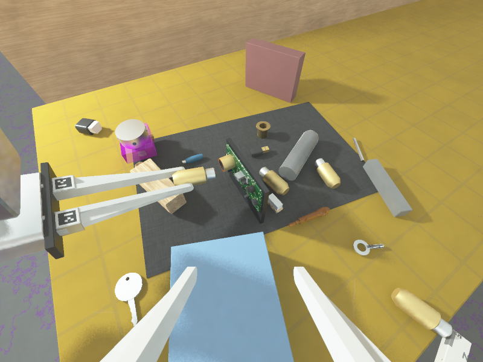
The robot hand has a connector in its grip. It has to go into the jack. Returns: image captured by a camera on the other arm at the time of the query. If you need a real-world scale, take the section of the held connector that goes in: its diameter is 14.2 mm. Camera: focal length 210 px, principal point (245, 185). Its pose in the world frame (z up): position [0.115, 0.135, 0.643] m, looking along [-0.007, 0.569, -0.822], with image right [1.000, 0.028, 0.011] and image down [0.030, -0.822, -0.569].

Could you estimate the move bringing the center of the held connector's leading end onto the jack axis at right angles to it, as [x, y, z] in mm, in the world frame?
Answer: [-2.2, 3.8, 4.7]
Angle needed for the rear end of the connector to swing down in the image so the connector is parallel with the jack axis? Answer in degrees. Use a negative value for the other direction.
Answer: 13
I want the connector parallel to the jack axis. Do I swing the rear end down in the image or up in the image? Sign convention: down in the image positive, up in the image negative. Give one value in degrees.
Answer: 13
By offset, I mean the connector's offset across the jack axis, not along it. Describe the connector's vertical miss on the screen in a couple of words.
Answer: Too far down
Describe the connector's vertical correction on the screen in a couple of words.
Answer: Move it up
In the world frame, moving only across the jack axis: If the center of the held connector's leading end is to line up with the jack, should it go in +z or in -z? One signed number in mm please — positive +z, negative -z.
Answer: 5
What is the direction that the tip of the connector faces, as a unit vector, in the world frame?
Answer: [0.93, 0.34, -0.11]
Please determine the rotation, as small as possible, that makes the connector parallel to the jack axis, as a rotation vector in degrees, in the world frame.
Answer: [3, -6, 11]
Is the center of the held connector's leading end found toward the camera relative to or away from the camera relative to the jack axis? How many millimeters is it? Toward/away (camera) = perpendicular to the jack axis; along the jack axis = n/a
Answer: Can't tell exactly from this view: probably between 8 mm toward and 15 mm away. A closer look or another angle would help.
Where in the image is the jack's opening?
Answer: (221, 165)
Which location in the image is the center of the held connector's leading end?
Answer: (215, 173)
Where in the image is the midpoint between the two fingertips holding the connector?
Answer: (188, 178)
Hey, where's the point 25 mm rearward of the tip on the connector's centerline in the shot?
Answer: (195, 176)
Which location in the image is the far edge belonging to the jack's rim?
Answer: (220, 165)
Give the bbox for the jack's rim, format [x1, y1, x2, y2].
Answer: [218, 159, 224, 170]
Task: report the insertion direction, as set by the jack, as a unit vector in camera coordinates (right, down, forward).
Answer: [0.87, -0.39, 0.29]
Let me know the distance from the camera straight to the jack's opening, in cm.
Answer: 26.3 cm
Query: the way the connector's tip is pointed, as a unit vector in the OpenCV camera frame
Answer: [0.94, -0.19, 0.28]
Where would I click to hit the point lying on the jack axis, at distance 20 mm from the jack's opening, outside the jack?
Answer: (206, 171)
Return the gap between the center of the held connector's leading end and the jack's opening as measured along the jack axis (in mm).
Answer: 10 mm
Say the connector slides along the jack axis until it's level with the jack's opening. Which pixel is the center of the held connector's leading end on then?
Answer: (223, 169)
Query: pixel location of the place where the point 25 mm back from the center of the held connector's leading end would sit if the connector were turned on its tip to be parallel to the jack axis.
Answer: (196, 181)
